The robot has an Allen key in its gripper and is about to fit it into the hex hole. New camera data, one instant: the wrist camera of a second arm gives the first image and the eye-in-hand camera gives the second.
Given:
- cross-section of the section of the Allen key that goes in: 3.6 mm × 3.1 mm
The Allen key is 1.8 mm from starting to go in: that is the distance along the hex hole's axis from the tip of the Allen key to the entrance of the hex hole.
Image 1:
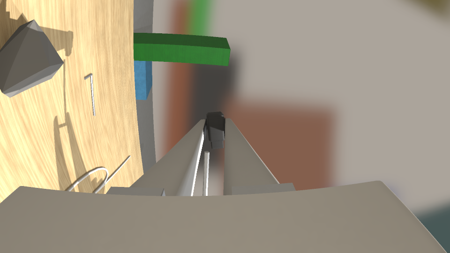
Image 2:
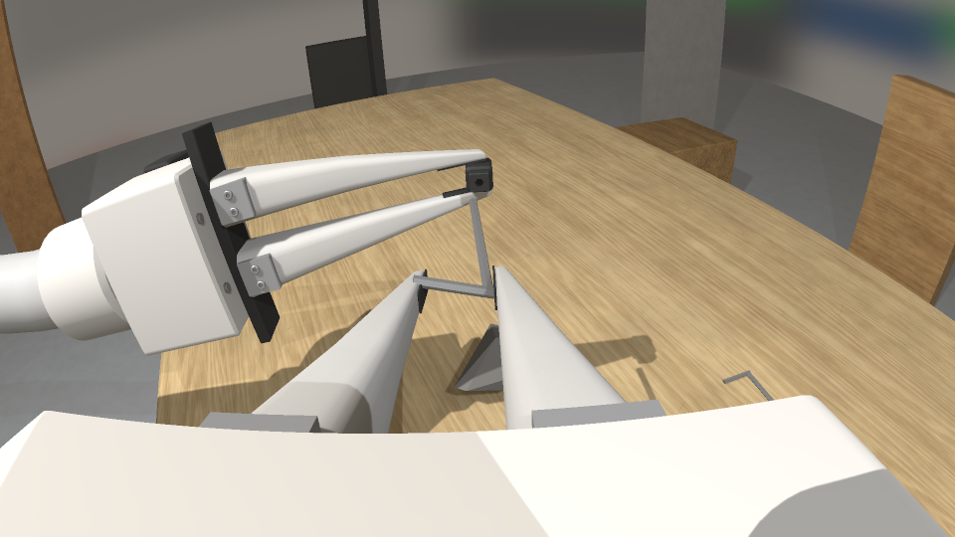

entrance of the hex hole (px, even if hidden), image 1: (217, 147)
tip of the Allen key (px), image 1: (206, 151)
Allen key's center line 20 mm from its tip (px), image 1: (205, 177)
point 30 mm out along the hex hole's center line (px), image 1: (220, 185)
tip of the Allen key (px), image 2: (473, 201)
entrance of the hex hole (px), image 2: (479, 182)
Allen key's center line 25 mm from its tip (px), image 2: (477, 228)
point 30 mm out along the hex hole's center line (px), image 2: (479, 204)
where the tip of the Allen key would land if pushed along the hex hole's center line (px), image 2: (473, 200)
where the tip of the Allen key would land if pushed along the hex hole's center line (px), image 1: (206, 149)

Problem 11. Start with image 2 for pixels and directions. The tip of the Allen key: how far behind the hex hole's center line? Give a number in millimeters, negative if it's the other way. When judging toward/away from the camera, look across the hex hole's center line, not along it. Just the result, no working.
+8

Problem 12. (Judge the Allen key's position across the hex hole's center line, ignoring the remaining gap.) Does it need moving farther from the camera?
No.

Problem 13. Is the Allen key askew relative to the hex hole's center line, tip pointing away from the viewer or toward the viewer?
toward

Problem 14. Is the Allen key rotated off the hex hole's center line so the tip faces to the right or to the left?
left

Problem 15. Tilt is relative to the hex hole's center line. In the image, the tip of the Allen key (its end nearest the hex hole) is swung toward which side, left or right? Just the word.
left

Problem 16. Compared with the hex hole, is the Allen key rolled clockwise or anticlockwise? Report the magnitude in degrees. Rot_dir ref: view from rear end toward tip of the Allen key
Unclear from this view: probably between 37° clockwise and 9° clockwise. A closer look or another angle would help.

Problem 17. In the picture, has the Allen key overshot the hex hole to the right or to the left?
It has overshot to the left.

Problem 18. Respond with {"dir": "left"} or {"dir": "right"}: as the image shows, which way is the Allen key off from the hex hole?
{"dir": "left"}
